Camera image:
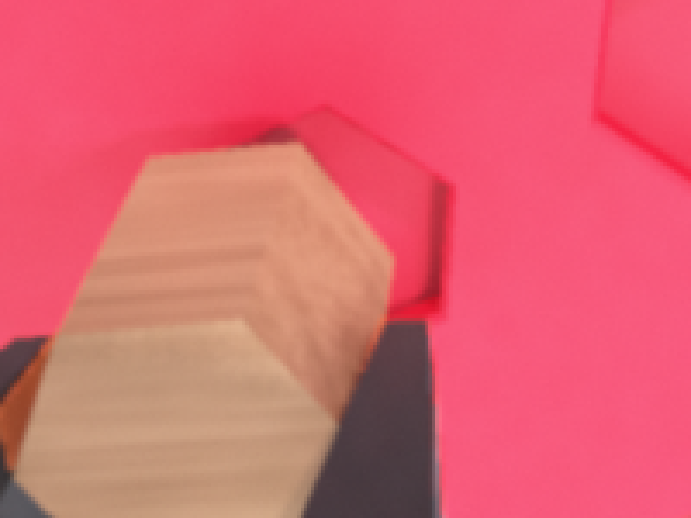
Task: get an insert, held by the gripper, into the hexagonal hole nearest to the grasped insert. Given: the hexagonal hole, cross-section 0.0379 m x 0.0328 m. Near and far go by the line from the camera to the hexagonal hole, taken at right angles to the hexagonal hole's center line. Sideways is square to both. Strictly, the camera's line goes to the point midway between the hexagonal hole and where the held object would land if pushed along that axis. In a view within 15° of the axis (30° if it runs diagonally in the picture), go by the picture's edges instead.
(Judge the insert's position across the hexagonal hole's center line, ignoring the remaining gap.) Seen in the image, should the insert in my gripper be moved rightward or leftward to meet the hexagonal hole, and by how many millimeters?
Rightward, 8.3 mm
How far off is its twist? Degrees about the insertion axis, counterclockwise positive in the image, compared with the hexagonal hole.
-20
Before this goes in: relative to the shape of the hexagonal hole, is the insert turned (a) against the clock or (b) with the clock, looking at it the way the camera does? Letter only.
b
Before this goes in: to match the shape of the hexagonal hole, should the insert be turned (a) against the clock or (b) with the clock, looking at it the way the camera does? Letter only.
a
